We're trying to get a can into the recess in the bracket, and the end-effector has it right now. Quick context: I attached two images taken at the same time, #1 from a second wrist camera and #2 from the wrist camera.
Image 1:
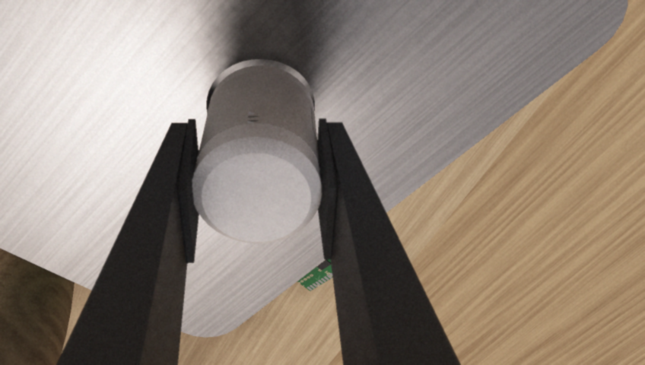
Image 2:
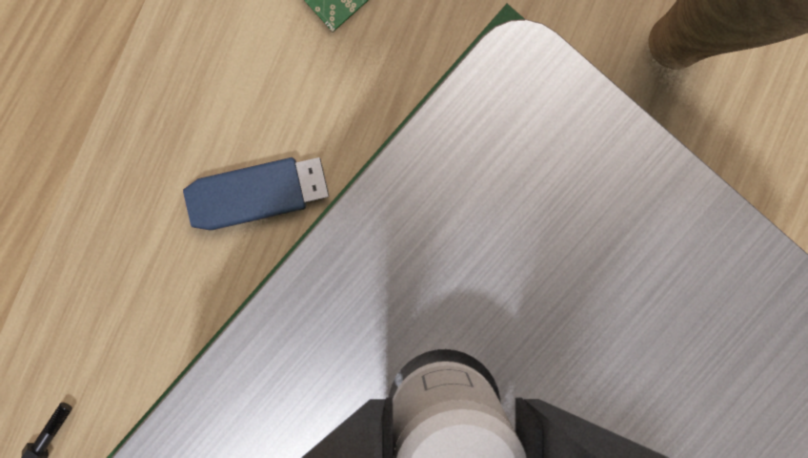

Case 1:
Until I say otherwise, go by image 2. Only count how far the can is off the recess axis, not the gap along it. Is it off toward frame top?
No

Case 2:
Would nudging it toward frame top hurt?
No
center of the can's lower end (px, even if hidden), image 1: (262, 110)
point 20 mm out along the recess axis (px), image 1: (262, 160)
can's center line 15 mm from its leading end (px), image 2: (450, 437)

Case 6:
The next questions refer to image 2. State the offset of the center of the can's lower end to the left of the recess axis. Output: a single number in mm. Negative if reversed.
0
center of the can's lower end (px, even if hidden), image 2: (443, 412)
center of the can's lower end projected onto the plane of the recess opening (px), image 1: (262, 105)
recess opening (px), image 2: (444, 405)
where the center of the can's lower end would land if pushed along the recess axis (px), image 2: (443, 409)
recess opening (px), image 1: (261, 108)

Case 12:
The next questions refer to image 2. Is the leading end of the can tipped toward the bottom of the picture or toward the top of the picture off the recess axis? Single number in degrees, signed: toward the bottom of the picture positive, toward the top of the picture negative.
-5

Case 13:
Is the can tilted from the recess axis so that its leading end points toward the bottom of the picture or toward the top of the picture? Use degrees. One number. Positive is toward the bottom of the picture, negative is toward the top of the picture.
-5
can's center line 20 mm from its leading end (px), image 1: (259, 156)
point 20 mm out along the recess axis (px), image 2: (449, 429)

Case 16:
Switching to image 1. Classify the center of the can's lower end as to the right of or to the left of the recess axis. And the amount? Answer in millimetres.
0 mm

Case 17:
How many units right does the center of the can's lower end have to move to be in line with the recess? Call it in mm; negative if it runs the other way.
0

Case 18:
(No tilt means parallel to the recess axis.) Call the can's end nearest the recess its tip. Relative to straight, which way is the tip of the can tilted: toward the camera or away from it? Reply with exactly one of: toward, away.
away

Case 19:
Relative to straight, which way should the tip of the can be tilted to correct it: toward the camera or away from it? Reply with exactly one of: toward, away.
toward
